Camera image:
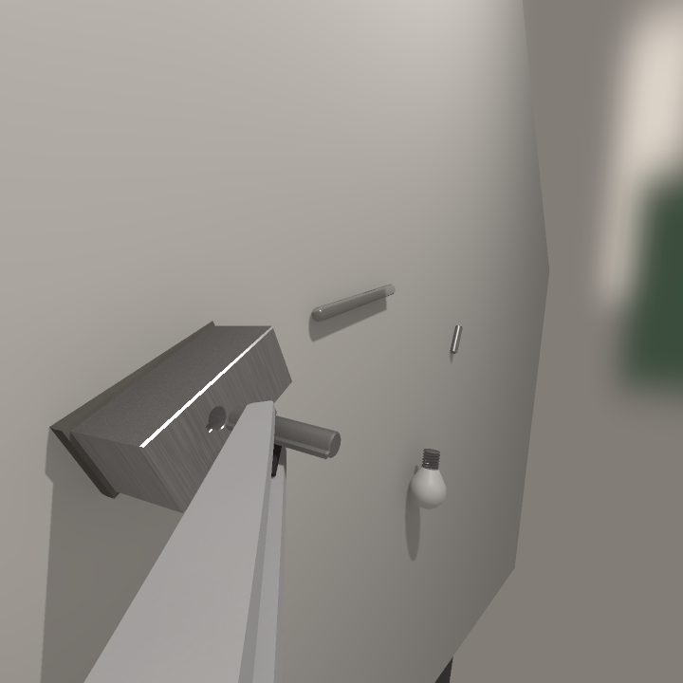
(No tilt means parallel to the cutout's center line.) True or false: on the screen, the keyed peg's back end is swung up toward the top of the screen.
False

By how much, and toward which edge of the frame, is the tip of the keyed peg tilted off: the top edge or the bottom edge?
6° toward the top edge

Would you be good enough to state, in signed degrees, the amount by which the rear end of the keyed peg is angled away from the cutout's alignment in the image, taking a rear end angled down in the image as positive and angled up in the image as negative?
+6°

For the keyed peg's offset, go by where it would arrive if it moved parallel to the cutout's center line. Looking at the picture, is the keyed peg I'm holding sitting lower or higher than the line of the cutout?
higher

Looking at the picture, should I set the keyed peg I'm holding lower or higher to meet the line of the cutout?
lower

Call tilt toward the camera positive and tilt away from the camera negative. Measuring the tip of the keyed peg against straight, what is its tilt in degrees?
+3°

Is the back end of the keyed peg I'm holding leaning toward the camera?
No.
